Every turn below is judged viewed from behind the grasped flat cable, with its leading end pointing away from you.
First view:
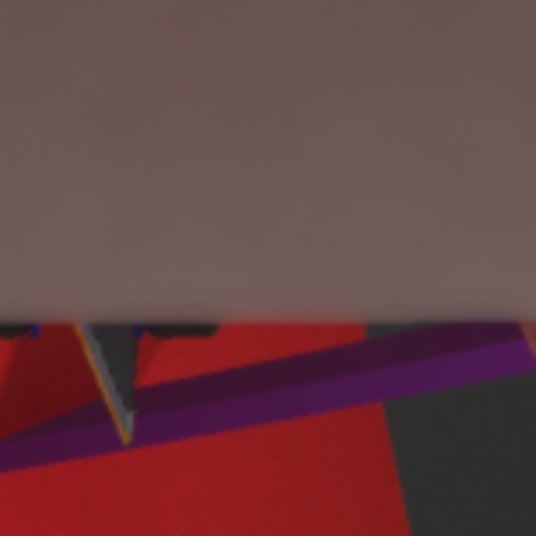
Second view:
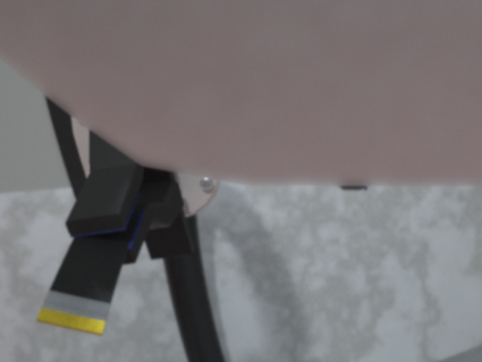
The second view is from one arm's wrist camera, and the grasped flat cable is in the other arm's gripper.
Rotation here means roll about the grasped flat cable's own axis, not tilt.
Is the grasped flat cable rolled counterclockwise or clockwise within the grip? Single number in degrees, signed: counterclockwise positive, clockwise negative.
+22.0
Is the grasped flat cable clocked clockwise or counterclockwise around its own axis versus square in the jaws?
Counterclockwise
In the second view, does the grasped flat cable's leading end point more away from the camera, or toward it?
Toward
